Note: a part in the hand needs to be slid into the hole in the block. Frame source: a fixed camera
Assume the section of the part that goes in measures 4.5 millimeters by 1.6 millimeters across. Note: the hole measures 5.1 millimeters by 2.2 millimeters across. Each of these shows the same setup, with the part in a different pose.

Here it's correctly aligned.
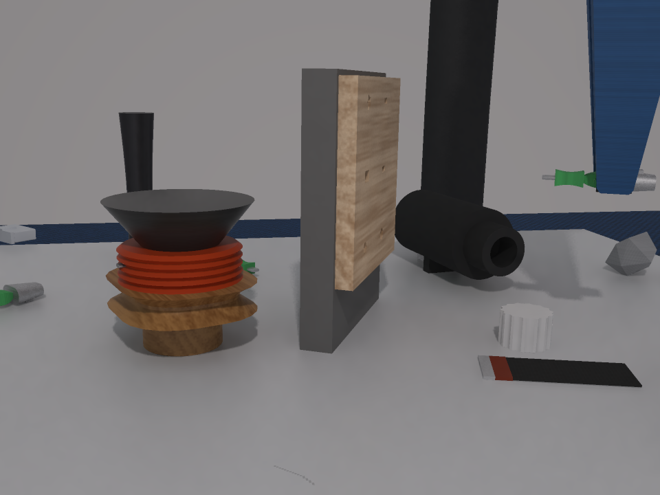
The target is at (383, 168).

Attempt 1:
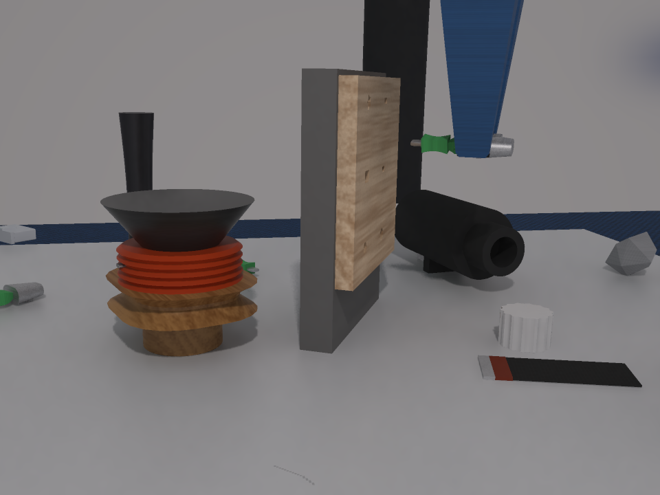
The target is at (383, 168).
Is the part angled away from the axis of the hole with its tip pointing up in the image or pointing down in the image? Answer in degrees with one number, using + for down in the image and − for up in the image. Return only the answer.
-1

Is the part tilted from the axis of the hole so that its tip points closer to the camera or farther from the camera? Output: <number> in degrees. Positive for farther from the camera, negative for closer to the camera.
3

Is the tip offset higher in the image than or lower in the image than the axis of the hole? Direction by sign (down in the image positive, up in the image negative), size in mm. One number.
-11.2

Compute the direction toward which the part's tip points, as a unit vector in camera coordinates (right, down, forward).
[-0.94, -0.10, 0.33]

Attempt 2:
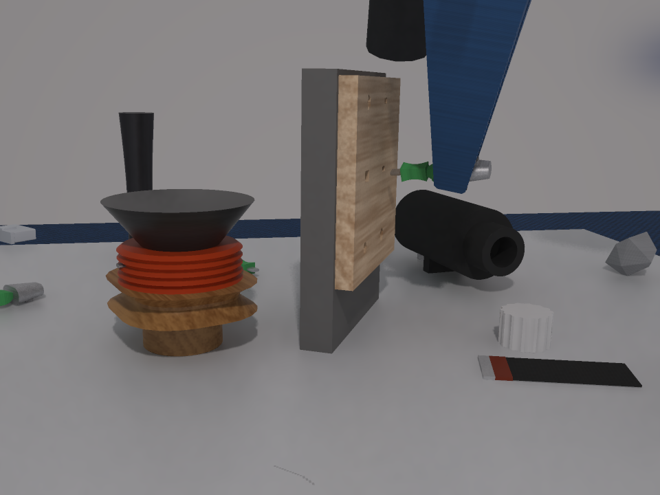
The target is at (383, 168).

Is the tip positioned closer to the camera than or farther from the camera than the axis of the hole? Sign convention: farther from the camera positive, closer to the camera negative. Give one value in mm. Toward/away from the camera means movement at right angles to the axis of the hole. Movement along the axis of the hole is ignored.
1.8

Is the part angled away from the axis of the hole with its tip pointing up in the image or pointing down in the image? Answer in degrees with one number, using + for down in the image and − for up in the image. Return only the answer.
4

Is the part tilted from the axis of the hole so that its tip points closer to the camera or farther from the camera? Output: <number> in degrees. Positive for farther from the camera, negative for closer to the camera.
4

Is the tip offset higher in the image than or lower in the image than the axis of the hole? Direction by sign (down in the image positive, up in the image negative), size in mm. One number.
1.2

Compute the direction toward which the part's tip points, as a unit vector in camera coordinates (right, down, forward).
[-0.94, -0.01, 0.34]
